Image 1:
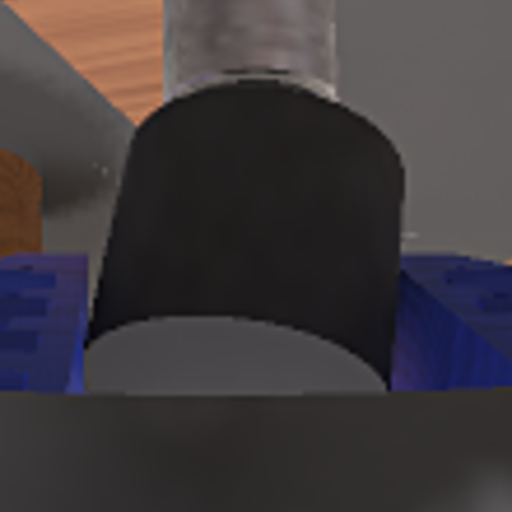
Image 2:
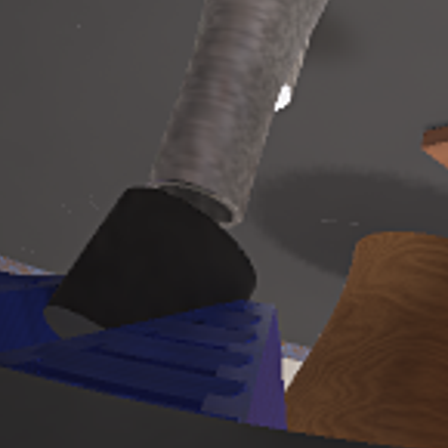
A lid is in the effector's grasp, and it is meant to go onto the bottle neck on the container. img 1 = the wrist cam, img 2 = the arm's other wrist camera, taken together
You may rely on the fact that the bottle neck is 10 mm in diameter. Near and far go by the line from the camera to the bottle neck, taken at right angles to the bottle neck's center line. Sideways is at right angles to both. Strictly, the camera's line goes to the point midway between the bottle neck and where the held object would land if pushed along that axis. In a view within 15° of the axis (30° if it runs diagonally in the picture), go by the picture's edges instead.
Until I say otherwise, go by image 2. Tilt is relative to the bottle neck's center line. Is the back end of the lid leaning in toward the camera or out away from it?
toward
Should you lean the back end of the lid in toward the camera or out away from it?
away
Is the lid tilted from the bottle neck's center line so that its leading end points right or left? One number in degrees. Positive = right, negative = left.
16
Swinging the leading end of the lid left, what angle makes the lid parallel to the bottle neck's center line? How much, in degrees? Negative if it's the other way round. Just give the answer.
16
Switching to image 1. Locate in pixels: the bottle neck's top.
[251, 110]
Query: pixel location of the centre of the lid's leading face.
[265, 170]
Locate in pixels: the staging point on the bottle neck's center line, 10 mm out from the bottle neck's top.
[255, 279]
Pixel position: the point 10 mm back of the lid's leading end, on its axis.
[243, 326]
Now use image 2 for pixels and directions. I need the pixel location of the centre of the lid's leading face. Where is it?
[188, 241]
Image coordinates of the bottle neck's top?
[193, 205]
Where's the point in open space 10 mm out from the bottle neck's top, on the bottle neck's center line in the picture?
[166, 302]
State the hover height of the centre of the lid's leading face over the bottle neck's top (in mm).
4 mm
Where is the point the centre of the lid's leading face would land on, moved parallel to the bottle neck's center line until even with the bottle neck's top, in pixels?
[199, 205]
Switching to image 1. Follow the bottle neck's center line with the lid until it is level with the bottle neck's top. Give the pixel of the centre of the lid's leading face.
[263, 109]
